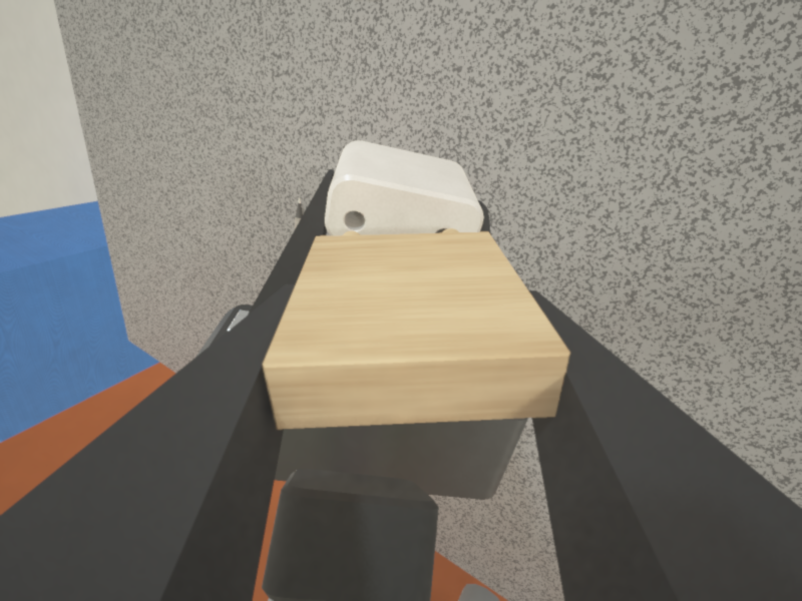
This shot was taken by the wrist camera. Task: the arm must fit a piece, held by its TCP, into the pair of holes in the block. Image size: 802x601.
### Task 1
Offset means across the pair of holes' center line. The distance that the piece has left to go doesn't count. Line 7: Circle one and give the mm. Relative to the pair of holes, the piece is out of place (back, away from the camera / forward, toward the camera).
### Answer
Forward, toward the camera, 1.9 mm

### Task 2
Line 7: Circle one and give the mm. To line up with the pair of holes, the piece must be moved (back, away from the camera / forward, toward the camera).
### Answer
Back, away from the camera, 1.9 mm

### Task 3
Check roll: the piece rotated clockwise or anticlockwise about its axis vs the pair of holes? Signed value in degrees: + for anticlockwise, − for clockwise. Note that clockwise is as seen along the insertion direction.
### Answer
13

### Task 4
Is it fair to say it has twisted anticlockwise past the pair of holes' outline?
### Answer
Yes

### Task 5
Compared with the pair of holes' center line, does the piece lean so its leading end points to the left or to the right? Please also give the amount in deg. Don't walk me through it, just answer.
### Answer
1° left

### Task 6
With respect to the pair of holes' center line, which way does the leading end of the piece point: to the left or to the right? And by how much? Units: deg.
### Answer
1° left

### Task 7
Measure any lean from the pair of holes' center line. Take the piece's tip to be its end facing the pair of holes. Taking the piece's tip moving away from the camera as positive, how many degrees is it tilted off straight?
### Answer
6°

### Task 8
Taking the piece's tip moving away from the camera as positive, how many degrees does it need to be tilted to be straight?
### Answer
-6°

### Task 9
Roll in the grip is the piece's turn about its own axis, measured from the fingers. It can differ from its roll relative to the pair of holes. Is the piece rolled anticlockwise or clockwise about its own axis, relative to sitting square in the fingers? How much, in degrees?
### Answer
2° anticlockwise

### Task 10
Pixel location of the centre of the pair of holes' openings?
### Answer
(399, 230)

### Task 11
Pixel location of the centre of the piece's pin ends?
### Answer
(401, 239)

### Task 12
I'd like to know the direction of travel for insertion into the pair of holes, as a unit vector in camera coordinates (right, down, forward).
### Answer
[-0.03, -0.56, 0.83]

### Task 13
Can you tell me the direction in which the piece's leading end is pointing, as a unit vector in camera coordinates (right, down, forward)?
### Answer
[-0.05, -0.46, 0.88]

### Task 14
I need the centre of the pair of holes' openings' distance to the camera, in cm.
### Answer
14.5 cm

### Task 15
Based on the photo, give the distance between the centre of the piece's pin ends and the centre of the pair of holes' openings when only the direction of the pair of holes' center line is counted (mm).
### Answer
10.9

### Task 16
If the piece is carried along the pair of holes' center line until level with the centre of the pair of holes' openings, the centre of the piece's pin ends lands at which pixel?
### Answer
(400, 224)
